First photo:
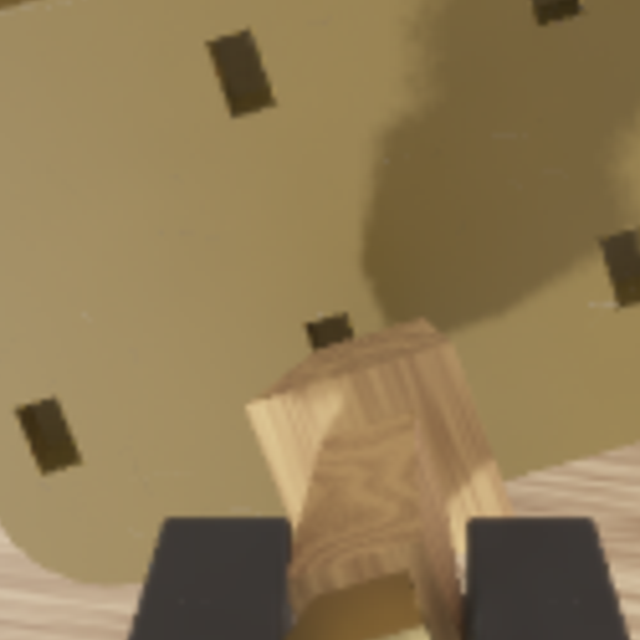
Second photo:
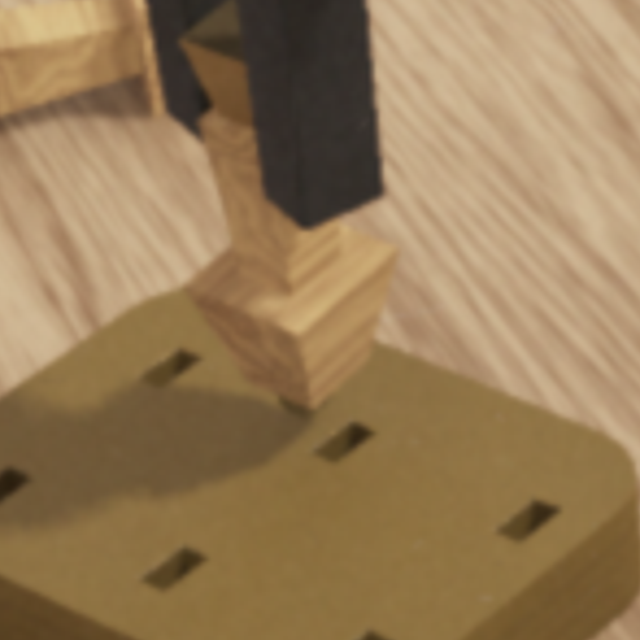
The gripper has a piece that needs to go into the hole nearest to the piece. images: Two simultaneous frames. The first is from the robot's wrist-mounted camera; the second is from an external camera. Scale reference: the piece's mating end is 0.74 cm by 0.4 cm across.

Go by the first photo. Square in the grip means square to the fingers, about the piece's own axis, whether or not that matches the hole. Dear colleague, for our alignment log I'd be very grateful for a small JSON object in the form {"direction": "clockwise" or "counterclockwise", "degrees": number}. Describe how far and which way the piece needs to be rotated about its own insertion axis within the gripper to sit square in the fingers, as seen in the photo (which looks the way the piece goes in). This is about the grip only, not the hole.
{"direction": "clockwise", "degrees": 18.9}
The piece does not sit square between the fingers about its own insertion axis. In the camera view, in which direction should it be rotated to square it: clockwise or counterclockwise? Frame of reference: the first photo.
Clockwise
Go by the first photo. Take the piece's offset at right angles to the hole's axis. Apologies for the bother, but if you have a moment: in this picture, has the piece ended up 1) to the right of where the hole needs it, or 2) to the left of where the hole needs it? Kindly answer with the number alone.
1
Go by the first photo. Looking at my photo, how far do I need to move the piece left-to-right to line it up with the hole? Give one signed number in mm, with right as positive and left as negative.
-5 mm
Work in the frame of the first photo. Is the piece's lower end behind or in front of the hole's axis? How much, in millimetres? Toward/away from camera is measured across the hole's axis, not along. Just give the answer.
in front, 1 mm
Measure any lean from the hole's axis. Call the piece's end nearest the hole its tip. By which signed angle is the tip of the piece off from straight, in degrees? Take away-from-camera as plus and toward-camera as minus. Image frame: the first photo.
+2.8°
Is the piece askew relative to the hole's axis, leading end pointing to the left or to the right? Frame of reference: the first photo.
right
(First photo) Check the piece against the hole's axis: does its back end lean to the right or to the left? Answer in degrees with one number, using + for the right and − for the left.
-3.7
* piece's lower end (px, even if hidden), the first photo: [389, 358]
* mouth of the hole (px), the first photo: [337, 353]
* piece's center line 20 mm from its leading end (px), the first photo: [385, 461]
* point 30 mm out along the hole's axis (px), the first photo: [347, 526]
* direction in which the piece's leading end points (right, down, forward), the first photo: [0.02, -0.29, 0.96]
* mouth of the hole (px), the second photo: [343, 441]
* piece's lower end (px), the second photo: [312, 405]
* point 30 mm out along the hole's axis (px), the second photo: [314, 236]
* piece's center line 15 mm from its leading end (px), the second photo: [298, 310]
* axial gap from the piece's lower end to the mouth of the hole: 3 mm
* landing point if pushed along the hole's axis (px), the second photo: [315, 427]
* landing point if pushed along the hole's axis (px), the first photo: [387, 342]
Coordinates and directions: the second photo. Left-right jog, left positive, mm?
-3 mm
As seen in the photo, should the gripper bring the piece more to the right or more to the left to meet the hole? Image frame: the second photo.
It should bring it more to the right.
